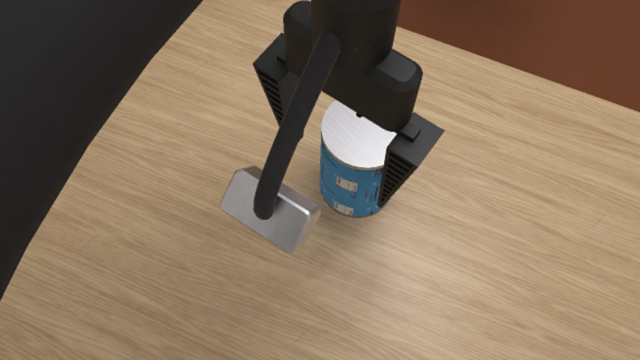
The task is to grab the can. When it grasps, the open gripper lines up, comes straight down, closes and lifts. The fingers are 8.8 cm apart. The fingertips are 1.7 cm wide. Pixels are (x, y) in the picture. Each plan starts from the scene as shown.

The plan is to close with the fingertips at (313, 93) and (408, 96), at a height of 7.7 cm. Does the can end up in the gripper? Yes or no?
No

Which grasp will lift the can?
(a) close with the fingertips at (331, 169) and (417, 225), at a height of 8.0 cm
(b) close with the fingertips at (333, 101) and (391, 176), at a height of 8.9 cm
(b)
